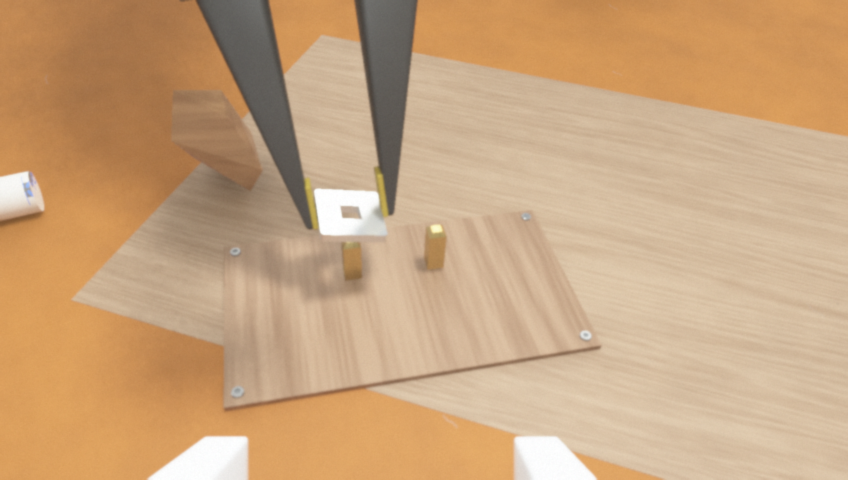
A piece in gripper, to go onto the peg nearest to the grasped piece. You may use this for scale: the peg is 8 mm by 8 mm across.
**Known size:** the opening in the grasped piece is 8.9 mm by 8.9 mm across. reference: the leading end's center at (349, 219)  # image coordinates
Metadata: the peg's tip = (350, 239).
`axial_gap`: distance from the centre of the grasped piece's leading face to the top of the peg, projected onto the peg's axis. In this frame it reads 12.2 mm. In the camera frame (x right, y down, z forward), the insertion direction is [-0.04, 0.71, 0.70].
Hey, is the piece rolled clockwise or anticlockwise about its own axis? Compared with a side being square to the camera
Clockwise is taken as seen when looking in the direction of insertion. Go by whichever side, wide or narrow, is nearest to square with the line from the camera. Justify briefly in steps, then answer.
Across its leading end, its midline runs from (316, 218) to (380, 220)
Square to the camera, that would run from (316, 212) to (380, 226)
So it's rolled about 16° anticlockwise
Answer: anticlockwise

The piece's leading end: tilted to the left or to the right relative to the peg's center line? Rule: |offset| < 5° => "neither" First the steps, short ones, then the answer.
Leading end at (349, 219)
10 mm back along its center line: (352, 202)
If it were straight, that would be at (348, 202)
The difference has a component of 4.7 px to the right
At about 2.41 px/mm, that's 4.7 / 2.41 = 2.0 mm
Its top leans asin(2.0 / 10) = 12° that way, so its leading end points to the left
Answer: left

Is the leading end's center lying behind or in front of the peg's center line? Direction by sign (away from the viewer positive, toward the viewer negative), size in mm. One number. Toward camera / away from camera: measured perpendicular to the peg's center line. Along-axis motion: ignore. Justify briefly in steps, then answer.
Leading end at (349, 219), peg at (350, 239)
Gap along the axis ≈ 12.2 mm
Pushed straight on, it lands at (350, 240)
Its miss has a component of 0.9 px toward the viewer
Scale that way ≈ 1.58 px/mm
Offset = 0.9 / 1.58 = 0.6 mm
Answer: -0.6

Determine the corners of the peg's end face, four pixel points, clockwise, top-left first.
(345, 236), (354, 235), (356, 241), (346, 243)

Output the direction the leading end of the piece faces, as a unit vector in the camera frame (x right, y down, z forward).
[-0.24, 0.71, 0.67]
